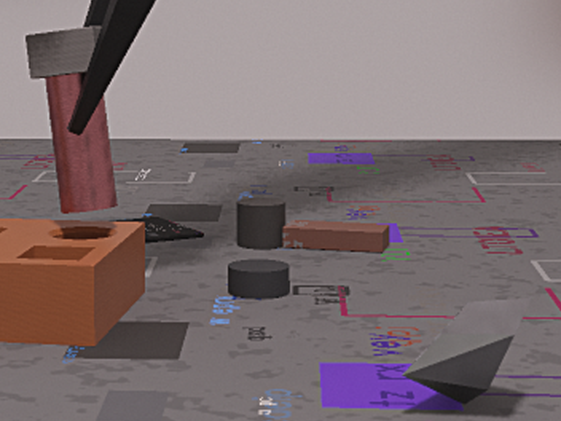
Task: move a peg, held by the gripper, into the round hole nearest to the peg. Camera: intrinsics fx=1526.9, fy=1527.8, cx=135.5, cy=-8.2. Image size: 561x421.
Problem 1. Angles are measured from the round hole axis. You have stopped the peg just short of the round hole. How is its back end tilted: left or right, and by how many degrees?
Left, 6°
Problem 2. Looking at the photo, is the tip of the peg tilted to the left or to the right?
To the right.
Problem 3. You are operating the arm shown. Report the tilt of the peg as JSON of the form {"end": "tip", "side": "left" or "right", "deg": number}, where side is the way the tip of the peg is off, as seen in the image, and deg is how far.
{"end": "tip", "side": "right", "deg": 6}
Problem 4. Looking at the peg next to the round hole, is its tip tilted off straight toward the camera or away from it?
Its tip is tilted off toward the camera.
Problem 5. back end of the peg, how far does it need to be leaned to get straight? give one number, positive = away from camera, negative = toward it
-5°
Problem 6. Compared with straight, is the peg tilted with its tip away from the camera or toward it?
It's tilted with its tip toward the camera.
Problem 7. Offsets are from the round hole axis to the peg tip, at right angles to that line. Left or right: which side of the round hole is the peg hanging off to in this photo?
right
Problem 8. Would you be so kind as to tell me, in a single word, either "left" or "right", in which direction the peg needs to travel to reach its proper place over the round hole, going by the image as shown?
left
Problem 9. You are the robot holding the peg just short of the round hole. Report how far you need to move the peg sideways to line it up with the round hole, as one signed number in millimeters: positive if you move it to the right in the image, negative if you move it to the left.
-2.8 mm
